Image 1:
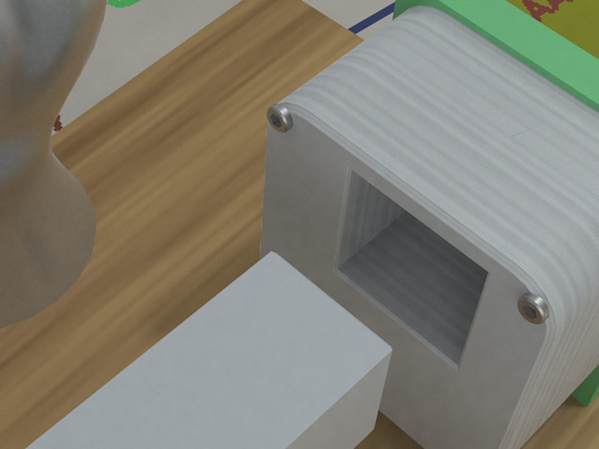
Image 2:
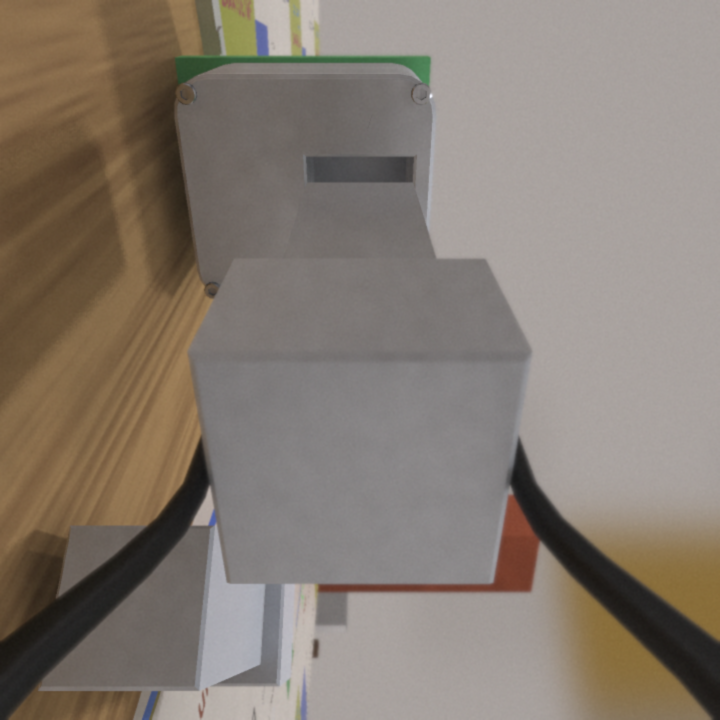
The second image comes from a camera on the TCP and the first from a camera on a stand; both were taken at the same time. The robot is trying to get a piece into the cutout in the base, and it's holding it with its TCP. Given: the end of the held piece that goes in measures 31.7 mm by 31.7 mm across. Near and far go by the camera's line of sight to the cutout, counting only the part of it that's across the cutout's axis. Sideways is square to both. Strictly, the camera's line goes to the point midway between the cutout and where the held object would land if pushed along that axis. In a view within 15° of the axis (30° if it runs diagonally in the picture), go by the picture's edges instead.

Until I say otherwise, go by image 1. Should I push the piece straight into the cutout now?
Yes. It's lined up and straight, so slide it straight in.
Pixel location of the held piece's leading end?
(326, 340)
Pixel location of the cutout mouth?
(403, 272)
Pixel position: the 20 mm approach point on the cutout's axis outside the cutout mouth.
(340, 327)
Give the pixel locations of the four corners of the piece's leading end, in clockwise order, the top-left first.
(276, 253), (391, 346), (373, 422), (270, 334)
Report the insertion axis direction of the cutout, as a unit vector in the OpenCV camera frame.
[0.69, -0.55, 0.47]
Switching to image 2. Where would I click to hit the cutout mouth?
(360, 210)
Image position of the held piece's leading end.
(360, 233)
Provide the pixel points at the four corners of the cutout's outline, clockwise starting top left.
(305, 156), (414, 156), (409, 259), (310, 259)
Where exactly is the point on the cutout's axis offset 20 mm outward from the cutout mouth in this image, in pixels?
(360, 228)
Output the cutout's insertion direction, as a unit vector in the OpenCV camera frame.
[0.00, -0.51, 0.86]
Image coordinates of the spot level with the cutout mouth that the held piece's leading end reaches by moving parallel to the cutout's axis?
(360, 210)
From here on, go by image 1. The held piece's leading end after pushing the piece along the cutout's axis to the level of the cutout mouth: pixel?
(403, 272)
